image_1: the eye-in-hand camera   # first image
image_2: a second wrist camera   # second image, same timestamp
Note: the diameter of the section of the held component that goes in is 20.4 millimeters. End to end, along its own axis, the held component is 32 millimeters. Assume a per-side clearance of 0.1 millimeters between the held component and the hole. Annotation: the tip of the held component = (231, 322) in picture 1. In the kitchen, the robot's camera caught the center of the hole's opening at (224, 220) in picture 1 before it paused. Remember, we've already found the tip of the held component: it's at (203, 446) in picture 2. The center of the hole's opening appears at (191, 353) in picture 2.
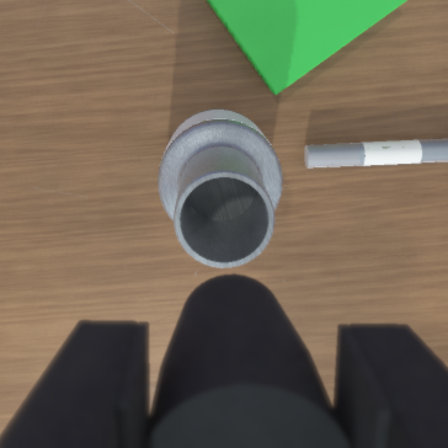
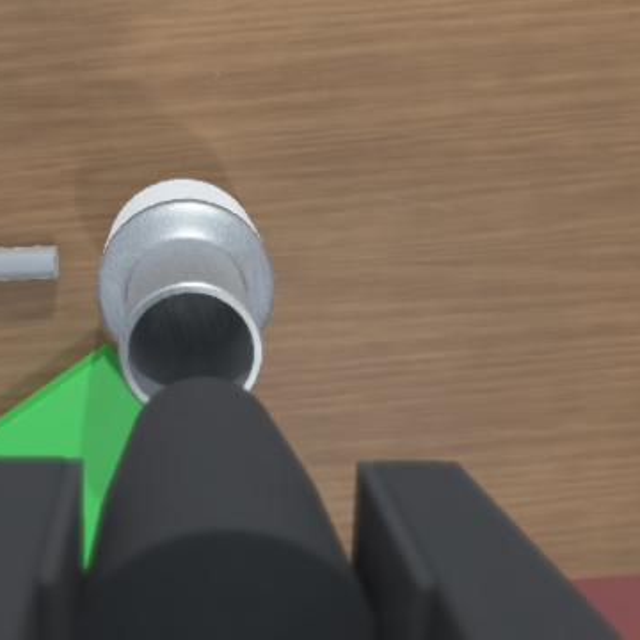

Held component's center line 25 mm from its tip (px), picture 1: (241, 431)
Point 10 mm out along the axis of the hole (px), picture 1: (225, 234)
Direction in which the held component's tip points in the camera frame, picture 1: [0.01, -0.17, 0.98]
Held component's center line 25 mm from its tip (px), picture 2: (218, 600)
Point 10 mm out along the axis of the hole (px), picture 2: (193, 377)
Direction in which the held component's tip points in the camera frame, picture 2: [0.01, -0.17, 0.98]
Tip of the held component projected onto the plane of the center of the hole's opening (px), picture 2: (191, 328)
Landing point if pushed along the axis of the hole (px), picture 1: (223, 238)
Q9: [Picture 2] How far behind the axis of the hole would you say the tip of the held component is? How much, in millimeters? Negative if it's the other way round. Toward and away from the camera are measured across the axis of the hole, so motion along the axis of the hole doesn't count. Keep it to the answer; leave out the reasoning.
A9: -4.2
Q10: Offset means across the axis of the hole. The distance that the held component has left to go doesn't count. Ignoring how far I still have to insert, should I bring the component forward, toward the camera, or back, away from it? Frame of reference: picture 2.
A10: I should bring it back.
